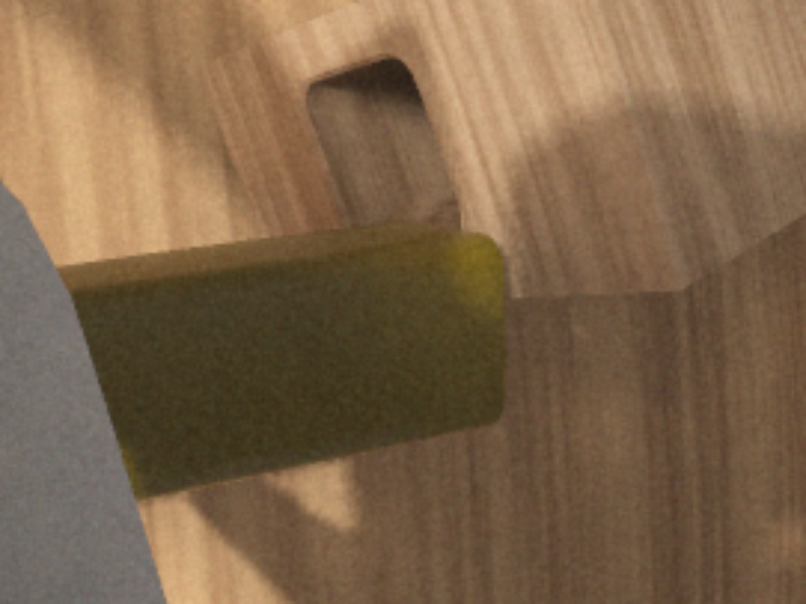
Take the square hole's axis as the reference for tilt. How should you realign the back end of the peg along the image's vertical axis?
Tilt it down
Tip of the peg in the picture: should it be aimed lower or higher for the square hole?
higher
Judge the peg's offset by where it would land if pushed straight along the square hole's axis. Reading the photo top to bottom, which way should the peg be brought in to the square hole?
Toward the top
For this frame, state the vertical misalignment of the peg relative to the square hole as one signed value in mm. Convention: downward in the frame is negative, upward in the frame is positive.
-17.3 mm
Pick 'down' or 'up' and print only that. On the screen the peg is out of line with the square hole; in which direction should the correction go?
up
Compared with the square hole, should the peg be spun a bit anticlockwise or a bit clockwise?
anticlockwise
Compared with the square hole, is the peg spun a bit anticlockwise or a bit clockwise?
clockwise
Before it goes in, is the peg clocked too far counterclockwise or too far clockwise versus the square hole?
clockwise
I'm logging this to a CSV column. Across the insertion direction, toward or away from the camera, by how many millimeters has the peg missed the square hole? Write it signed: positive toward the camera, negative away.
4.6
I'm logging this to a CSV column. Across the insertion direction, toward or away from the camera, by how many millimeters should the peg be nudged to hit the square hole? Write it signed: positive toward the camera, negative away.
-4.6
